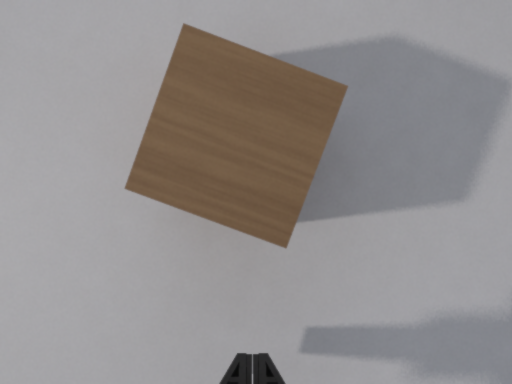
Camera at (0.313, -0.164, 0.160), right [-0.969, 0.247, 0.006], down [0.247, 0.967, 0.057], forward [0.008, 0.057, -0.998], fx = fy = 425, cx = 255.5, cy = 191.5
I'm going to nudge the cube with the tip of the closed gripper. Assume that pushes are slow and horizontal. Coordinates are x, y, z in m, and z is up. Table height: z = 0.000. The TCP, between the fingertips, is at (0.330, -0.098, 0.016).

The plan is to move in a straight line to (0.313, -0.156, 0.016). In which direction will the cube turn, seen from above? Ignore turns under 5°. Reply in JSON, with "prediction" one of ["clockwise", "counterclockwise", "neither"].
{"prediction": "counterclockwise"}
